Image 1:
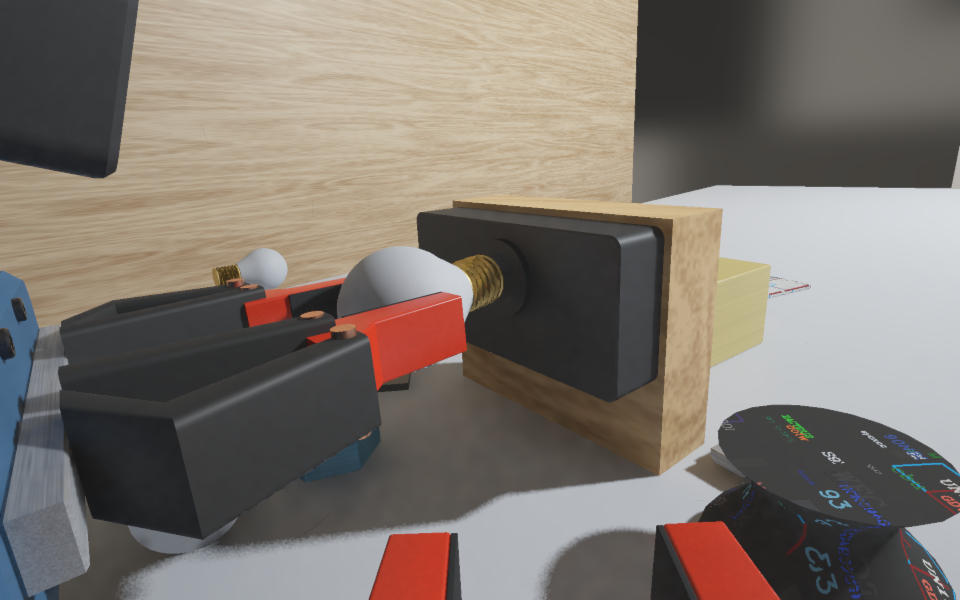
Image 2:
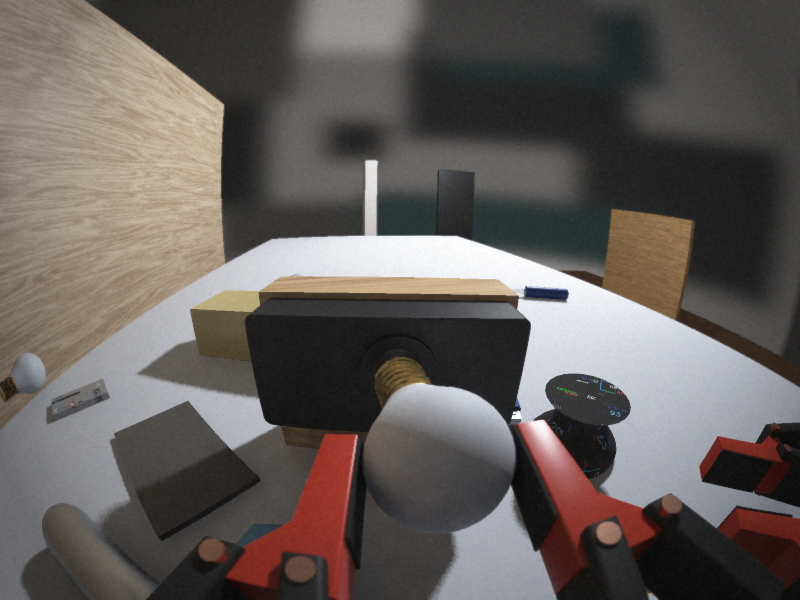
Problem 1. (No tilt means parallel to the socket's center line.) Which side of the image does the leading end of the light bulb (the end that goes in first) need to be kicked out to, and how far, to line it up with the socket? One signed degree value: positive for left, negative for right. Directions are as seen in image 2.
-14°
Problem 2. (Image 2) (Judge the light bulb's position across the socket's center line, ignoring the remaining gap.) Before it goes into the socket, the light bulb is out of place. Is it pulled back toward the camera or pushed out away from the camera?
Pulled back
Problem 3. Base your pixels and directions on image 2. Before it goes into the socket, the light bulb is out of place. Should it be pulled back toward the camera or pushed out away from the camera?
Pushed out
